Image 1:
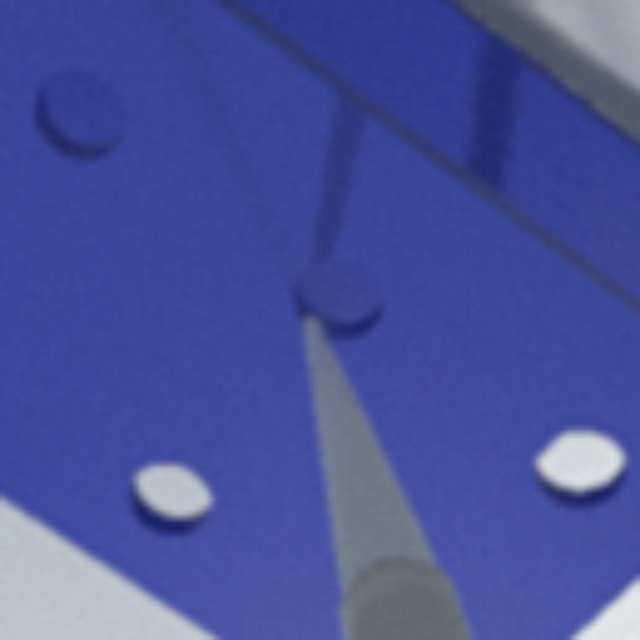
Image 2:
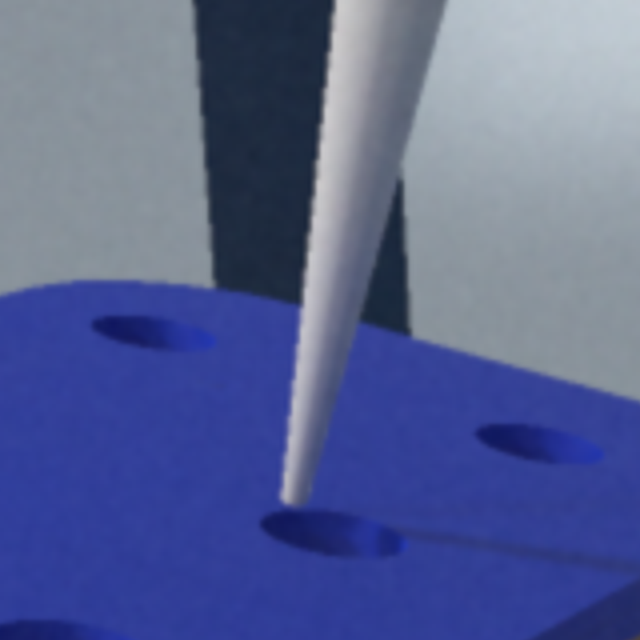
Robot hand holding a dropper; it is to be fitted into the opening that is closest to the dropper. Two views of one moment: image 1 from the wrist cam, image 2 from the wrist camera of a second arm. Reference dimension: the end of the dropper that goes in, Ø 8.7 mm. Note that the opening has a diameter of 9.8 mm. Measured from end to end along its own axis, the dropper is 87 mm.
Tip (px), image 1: x=311, y=323
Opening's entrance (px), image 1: x=338, y=299
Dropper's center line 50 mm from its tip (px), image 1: x=393, y=591
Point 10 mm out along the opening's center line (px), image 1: x=328, y=342
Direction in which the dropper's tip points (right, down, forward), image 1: [-0.08, -0.55, 0.83]
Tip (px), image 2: x=295, y=498
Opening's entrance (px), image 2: x=333, y=533
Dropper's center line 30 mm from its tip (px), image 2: x=376, y=78
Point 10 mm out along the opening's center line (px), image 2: x=356, y=386
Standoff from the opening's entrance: 1 mm
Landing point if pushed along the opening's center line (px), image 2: x=292, y=516
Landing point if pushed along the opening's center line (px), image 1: x=312, y=318
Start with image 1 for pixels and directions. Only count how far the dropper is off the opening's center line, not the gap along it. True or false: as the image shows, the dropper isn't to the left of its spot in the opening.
False
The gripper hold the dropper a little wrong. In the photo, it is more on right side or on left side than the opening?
Left side
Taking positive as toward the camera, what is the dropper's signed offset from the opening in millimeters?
-3 mm
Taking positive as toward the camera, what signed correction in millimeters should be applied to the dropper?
+3 mm
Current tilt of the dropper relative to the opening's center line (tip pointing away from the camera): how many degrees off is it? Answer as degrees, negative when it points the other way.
2.9
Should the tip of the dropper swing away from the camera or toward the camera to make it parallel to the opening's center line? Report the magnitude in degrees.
Toward, 2.9°
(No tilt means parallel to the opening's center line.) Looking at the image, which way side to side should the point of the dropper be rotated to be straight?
Right
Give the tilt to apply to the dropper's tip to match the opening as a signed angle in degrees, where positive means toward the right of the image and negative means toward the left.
+14.3°
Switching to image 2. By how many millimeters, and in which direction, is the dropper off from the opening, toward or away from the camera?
2 mm away from the camera
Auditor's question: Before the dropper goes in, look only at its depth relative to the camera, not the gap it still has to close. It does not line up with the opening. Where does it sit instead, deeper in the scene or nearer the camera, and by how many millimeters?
Deeper in the scene, 2 mm
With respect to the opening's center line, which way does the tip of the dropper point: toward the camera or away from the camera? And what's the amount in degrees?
Away, 14.4°
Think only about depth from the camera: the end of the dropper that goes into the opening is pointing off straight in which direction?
Away from the camera
